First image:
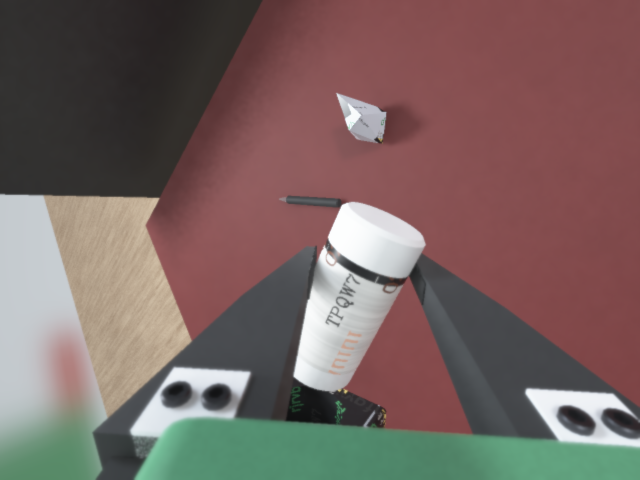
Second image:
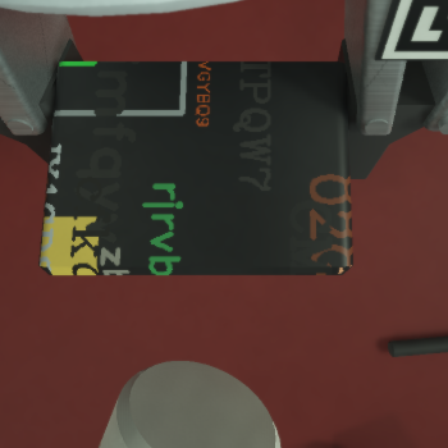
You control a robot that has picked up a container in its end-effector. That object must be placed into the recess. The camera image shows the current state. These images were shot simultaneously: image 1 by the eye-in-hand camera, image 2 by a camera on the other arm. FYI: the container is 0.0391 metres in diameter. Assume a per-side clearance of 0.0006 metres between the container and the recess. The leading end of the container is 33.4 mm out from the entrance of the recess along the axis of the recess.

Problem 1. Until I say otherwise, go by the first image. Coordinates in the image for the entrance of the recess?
(305, 410)
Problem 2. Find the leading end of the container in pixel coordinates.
(314, 361)
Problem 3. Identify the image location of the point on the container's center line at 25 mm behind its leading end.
(333, 323)
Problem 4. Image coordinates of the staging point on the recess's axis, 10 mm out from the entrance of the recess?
(306, 394)
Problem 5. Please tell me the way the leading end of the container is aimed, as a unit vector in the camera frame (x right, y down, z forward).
[-0.37, 0.86, 0.34]
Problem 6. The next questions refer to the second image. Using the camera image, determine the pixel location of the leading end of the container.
(205, 409)
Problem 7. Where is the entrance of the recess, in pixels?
(234, 258)
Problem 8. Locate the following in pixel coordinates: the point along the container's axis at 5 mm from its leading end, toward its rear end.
(197, 430)
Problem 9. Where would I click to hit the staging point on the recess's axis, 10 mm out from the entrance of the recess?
(234, 300)
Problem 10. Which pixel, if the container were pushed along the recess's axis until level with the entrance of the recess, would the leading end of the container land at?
(208, 259)
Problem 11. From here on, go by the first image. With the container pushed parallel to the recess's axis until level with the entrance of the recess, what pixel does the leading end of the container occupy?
(313, 416)
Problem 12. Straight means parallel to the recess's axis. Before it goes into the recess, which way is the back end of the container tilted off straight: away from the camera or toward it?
The back end is tilted 7° toward the camera.
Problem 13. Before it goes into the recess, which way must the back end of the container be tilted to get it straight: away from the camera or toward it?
The back end must be tilted 7° away from the camera.
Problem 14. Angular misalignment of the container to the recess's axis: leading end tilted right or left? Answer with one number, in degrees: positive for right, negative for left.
-21
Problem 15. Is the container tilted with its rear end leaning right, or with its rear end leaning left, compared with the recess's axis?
right
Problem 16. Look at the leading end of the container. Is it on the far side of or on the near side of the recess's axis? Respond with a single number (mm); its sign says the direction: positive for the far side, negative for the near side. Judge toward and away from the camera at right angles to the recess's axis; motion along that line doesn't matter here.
-4.7
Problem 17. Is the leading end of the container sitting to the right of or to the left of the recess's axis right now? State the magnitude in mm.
4.3 mm right
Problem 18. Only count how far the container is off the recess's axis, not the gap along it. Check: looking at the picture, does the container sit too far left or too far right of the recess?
Too far right
